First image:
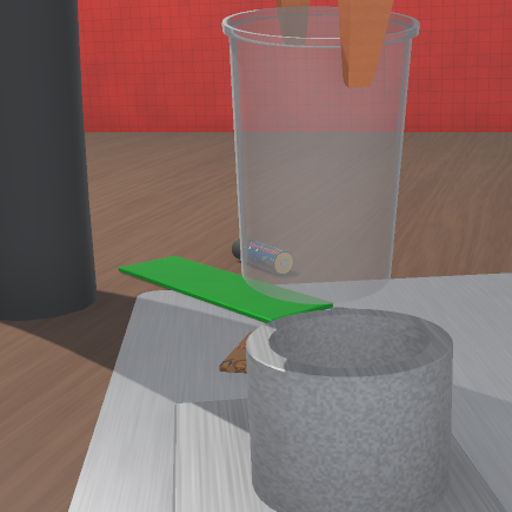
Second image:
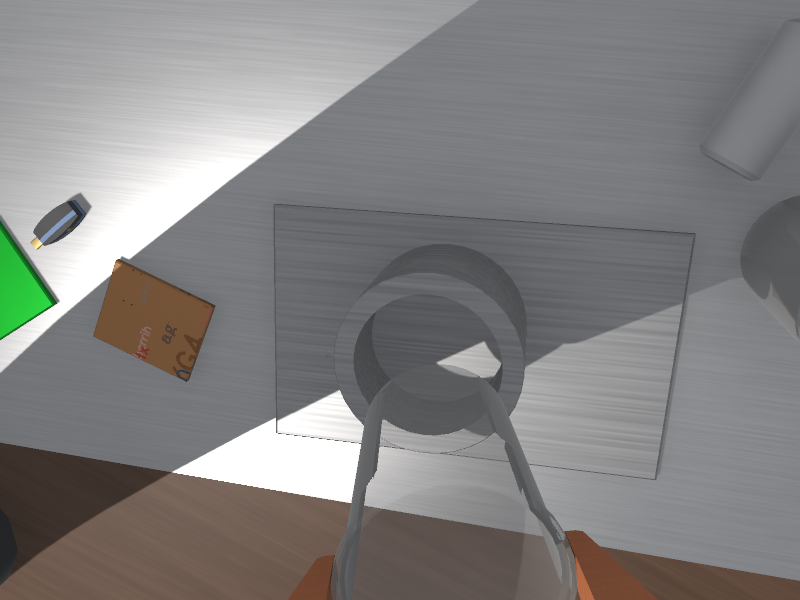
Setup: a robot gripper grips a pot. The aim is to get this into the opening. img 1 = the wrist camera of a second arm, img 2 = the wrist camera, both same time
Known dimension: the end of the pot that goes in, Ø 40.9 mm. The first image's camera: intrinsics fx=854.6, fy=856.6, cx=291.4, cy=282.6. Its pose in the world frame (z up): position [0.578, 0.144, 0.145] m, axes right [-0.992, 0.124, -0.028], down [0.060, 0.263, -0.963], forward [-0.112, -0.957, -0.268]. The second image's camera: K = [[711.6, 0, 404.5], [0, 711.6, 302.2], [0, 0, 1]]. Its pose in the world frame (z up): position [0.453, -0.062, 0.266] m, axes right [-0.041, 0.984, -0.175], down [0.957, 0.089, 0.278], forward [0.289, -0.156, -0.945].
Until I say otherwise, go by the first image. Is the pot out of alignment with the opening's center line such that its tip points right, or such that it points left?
Left

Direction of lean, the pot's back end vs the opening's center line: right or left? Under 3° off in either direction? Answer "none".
none

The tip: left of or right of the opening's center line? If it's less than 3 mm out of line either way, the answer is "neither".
Left

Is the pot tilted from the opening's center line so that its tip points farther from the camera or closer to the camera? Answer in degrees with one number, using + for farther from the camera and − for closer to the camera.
10.3

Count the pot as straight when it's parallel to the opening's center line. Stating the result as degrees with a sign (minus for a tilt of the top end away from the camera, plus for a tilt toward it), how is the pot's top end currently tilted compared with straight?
+10.3°

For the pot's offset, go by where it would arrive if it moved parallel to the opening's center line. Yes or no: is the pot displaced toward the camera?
Yes
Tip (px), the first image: (316, 269)
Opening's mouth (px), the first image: (348, 338)
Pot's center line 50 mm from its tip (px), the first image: (319, 87)
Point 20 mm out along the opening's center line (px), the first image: (347, 272)
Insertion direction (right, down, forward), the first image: [0.03, 0.96, 0.27]
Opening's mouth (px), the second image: (426, 366)
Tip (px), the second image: (436, 432)
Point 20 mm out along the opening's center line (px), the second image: (416, 392)
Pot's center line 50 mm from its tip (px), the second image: (448, 538)
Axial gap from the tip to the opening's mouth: 23.0 mm
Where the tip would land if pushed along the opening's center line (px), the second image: (446, 399)
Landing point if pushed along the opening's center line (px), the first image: (317, 349)

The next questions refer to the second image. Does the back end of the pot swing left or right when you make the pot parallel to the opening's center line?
Left

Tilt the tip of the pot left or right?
Right

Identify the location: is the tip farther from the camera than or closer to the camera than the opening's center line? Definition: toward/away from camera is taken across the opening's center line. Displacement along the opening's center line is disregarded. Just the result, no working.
Farther

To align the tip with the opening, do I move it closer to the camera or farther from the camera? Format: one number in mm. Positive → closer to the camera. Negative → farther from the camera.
8.0
